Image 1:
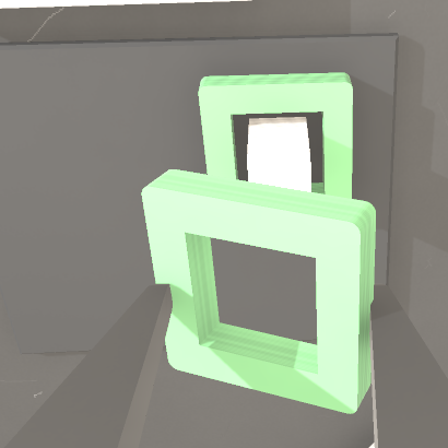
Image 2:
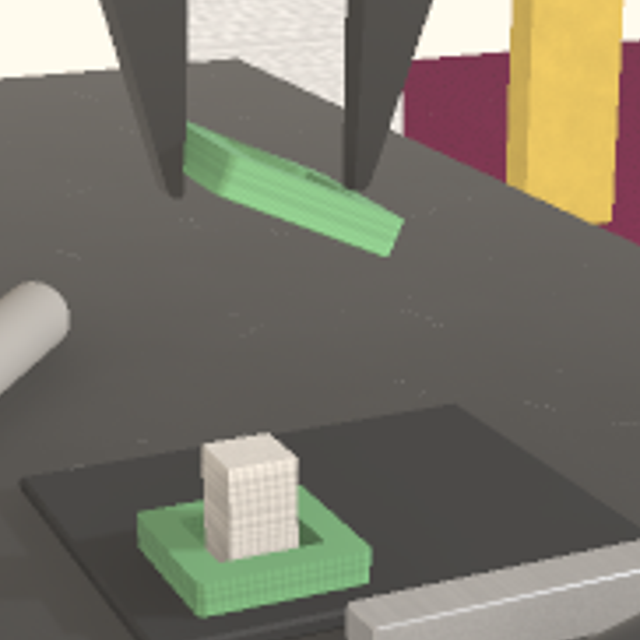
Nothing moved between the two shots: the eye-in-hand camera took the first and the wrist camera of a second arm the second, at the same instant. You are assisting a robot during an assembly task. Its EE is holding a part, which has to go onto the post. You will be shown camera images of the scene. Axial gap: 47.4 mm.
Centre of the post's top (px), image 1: (280, 186)
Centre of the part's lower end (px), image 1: (272, 282)
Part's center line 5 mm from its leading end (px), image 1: (258, 298)
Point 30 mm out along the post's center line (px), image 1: (282, 260)
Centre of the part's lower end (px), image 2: (266, 202)
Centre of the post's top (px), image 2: (248, 450)
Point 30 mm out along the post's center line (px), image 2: (244, 292)
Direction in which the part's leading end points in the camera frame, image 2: [-0.38, 0.90, 0.21]
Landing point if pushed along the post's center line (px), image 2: (271, 462)
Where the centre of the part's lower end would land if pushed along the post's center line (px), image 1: (271, 157)
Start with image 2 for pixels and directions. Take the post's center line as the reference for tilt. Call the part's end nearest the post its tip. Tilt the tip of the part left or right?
Right
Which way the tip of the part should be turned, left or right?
It should be turned to the right.
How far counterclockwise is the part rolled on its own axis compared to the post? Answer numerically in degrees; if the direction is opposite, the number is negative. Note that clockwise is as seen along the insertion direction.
0.0
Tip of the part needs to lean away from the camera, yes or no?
Yes
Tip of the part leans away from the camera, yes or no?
No
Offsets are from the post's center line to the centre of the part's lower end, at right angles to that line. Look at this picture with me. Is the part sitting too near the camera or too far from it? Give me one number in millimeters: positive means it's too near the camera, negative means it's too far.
+6 mm
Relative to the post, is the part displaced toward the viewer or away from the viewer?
Toward the viewer
